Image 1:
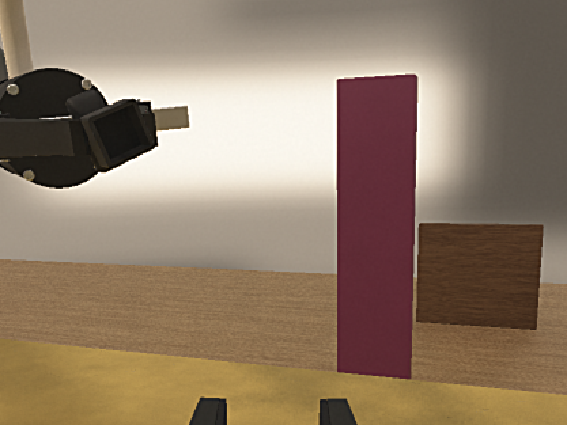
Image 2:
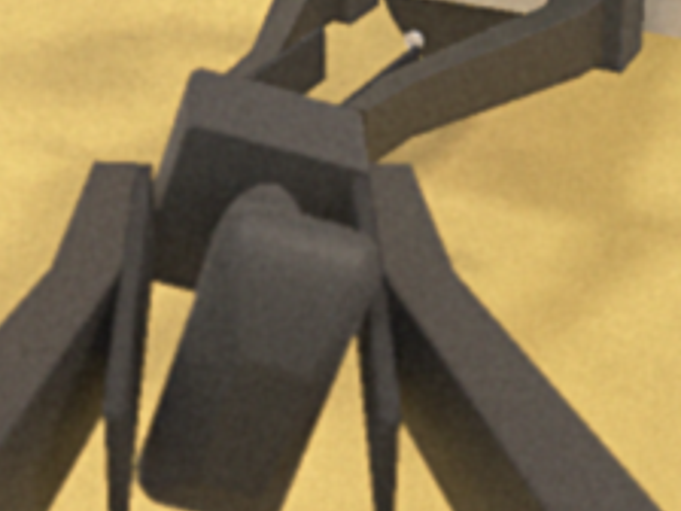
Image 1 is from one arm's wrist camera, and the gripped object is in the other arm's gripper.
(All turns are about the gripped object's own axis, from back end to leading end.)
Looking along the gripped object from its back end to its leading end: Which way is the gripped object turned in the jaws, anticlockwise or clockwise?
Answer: clockwise
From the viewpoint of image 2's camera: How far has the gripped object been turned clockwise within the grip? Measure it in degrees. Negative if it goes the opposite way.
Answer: 17
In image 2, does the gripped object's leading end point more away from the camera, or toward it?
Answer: away
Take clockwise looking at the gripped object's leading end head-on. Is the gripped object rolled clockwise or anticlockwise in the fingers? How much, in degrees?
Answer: anticlockwise, 17°
